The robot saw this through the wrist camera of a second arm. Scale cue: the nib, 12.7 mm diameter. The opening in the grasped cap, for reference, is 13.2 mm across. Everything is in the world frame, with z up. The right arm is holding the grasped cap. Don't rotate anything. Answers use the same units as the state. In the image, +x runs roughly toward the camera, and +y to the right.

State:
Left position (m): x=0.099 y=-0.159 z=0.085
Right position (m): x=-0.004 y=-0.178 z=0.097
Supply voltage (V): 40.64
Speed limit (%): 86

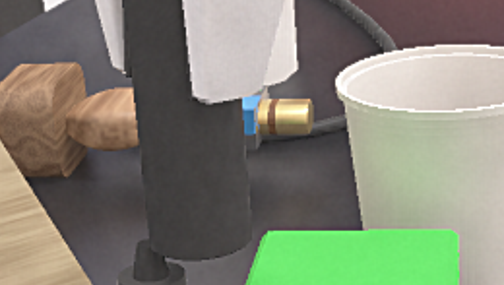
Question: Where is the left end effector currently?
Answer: x=0.099 y=-0.159 z=0.085

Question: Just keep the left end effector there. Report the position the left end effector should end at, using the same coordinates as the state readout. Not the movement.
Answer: x=0.099 y=-0.159 z=0.085
